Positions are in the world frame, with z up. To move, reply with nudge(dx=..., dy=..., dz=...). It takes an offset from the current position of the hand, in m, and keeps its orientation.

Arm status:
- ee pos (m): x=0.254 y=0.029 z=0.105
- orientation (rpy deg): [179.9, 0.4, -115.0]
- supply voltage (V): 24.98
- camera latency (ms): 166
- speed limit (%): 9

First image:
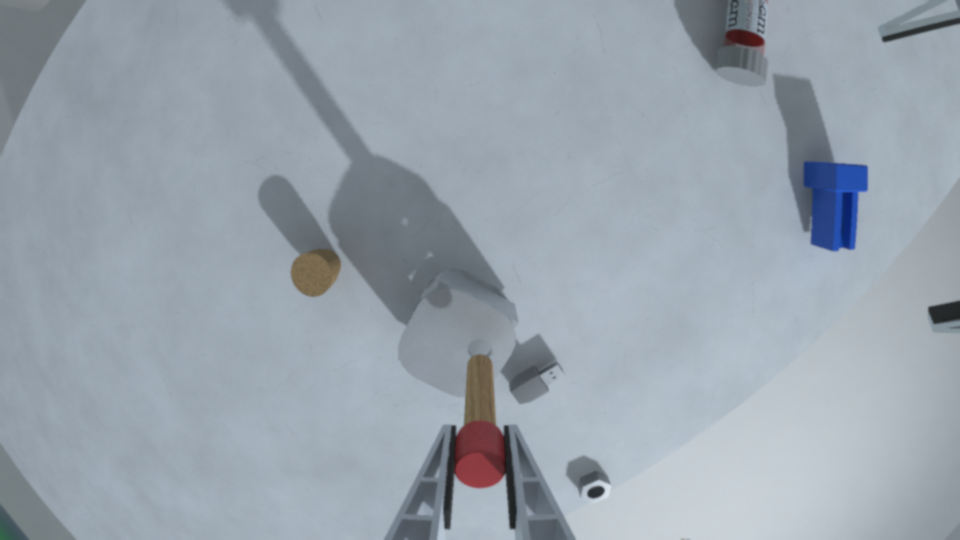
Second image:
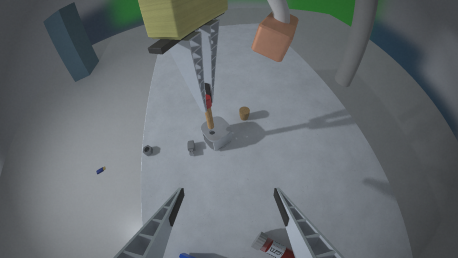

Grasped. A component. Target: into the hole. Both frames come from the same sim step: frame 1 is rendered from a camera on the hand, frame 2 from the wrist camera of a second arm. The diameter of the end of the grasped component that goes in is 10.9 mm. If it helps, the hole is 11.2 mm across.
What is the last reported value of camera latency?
166 ms
